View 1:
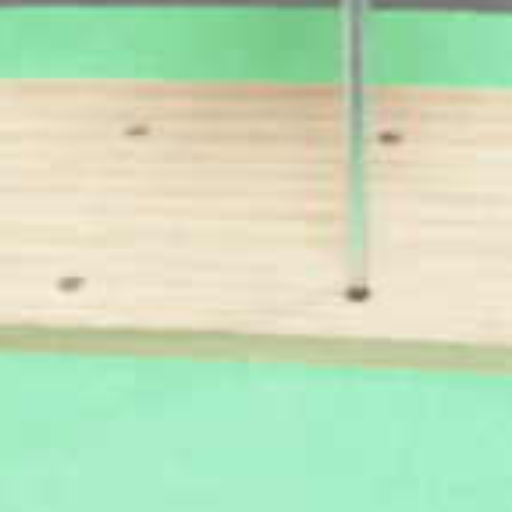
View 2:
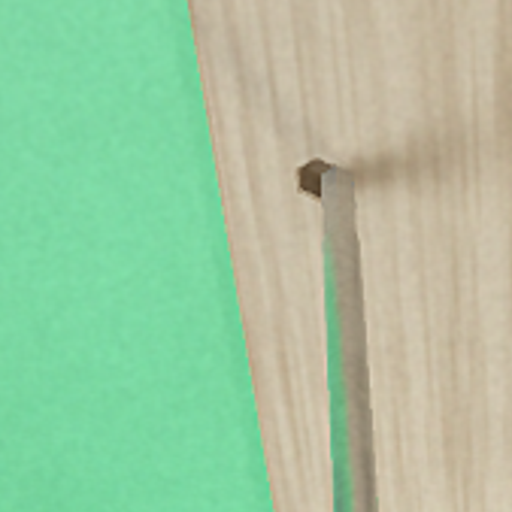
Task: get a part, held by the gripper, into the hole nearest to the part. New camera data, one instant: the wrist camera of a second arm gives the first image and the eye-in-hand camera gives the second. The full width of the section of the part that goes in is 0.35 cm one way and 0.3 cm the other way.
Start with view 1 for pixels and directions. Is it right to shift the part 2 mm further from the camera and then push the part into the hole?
Not yet. That move goes the wrong way. Swing the part's back end 2.8 degrees nearer to the camera, pivoting on its leading end. Move the part 2 mm nearer to the camera. Then guide it straight in.
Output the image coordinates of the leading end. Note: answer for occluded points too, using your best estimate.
(358, 283)
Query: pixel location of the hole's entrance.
(357, 292)
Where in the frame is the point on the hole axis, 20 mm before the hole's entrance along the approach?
(352, 176)
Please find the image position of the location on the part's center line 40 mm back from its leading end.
(356, 33)
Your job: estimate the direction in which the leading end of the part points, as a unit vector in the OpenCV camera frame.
[-0.04, 0.75, 0.66]
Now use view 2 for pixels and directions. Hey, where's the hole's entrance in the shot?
(319, 180)
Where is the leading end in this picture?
(337, 180)
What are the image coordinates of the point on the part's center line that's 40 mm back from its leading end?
(354, 473)
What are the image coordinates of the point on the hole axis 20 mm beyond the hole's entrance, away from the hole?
(312, 309)
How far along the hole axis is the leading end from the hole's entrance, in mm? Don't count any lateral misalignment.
0 mm
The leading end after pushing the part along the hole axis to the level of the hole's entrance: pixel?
(337, 179)
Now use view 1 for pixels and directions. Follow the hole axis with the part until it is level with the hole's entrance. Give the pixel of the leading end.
(358, 285)
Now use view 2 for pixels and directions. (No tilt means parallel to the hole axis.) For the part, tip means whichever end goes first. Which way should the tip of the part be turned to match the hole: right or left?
Right
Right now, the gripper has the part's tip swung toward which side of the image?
Left
